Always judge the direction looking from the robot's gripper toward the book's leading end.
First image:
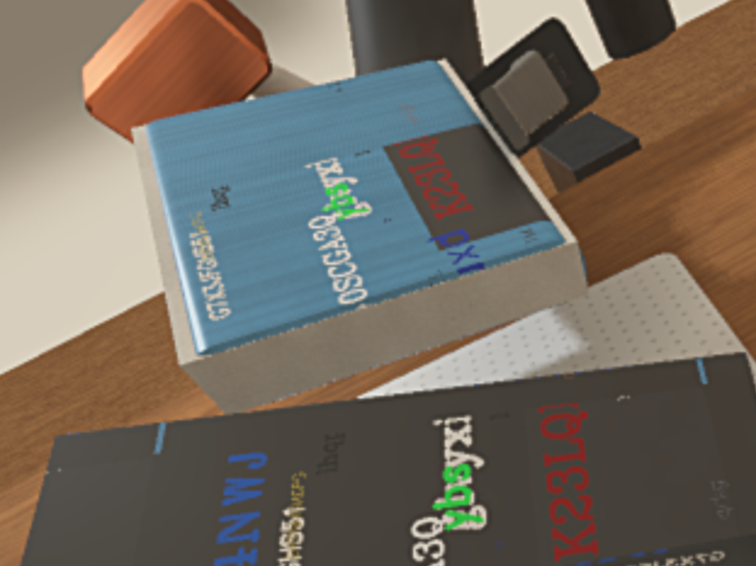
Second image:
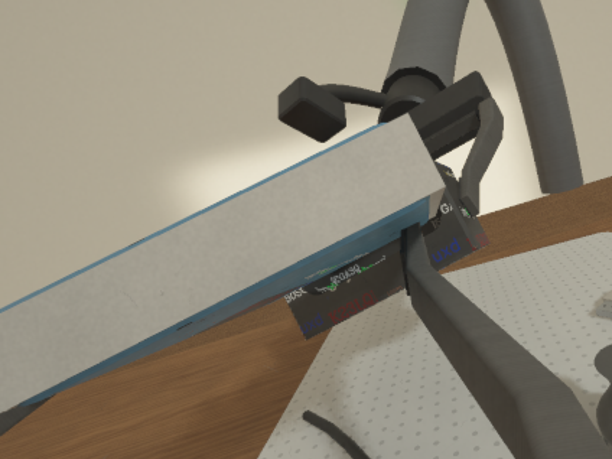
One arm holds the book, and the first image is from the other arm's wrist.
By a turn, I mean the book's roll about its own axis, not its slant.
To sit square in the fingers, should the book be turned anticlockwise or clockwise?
Clockwise

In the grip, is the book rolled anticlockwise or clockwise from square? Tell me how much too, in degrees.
Anticlockwise, 20°
